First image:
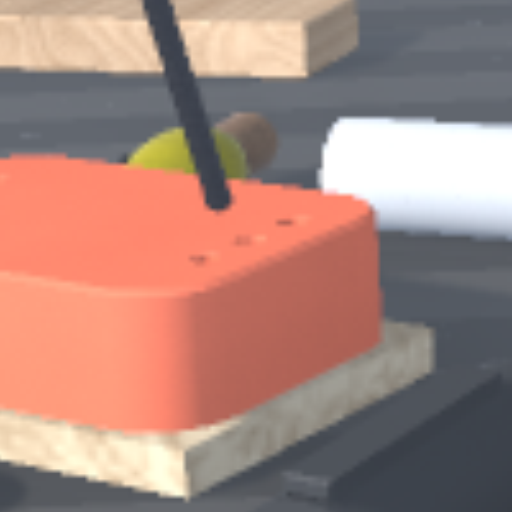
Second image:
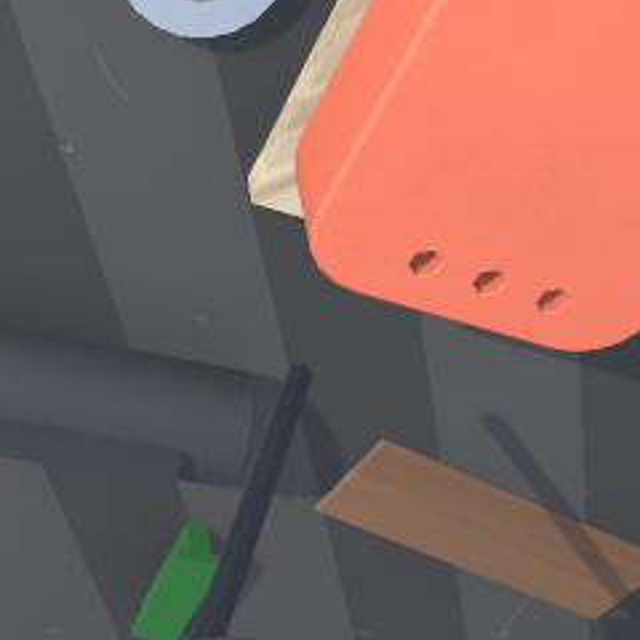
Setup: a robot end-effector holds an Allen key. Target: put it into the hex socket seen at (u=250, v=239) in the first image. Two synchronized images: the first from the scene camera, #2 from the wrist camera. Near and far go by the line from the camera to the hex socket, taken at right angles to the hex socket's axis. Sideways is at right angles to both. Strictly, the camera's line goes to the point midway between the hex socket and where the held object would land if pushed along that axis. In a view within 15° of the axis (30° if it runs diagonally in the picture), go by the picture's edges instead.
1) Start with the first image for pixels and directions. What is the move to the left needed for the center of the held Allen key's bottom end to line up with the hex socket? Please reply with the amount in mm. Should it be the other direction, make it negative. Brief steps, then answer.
Tip at (220, 205), hex socket at (250, 239)
Gap along the axis ≈ 11.8 mm
Pushed straight in, it lands at (227, 299)
Its miss has a component of 26.9 px to the left
Scale that way ≈ 8.01 px/mm
Offset = 26.9 / 8.01 = 3.4 mm
So: -3.4

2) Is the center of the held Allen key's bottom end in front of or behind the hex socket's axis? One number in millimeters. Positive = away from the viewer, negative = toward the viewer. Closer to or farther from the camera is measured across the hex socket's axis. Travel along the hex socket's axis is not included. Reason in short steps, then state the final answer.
The first image: tip at (220, 205), hex socket at (250, 239)
The second image: tip at (300, 373), hex socket at (489, 283)
Let g be the gap along the axis, d the offset away from the first image's camera, and s the offset to the right in the first image
s ≈ -3.4 mm
In the first image it looks 4.3 mm out along the axis: 0.96 g + 0.27 d = 4.3
In the second image it looks -25.3 mm across the axis (right is positive): 0.99 d - 0.14 s = -25.3
Solving: g = 11.8 mm, d = -26.0 mm
So: -26.0

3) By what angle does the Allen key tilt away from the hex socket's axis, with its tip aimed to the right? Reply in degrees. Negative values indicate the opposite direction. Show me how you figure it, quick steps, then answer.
Tip at (220, 205)
20 mm back along its center line: (175, 62)
If it were straight, that would be at (210, 41)
The difference has a component of 35.3 px to the left
At about 8.57 px/mm, that's 35.3 / 8.57 = 4.1 mm
Its back end leans asin(4.1 / 20) = 12° that way, so its tip points to the right
So: 12

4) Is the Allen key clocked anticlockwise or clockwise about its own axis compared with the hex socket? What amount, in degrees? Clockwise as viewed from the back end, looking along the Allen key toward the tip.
Can't tell exactly from this view: probably between 13° clockwise and 19° anticlockwise. I'd look again from closer, or from another side.

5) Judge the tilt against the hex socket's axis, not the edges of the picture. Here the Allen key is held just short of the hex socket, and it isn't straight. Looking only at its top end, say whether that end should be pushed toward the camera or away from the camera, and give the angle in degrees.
Away from the camera, 16°

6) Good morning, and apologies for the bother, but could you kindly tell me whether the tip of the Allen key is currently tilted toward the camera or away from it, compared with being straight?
Away

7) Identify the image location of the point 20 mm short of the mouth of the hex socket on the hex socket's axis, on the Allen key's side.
(240, 89)

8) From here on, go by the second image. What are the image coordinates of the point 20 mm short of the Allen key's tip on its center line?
(265, 471)

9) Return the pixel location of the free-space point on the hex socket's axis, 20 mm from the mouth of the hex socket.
(530, 387)

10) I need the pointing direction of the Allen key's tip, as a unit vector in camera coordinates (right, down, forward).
[0.32, -0.52, 0.79]

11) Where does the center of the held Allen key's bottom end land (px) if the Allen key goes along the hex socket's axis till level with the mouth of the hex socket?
(289, 314)
